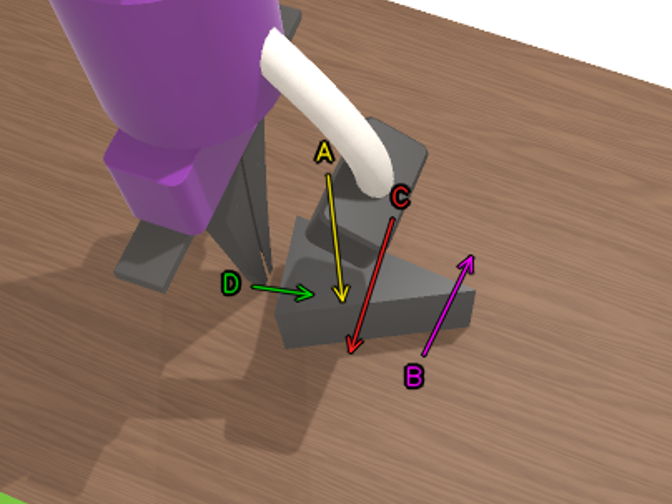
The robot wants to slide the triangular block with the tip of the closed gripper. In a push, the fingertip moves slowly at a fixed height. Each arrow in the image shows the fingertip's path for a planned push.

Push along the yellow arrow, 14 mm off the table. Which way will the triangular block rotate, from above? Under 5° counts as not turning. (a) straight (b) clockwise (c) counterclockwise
c
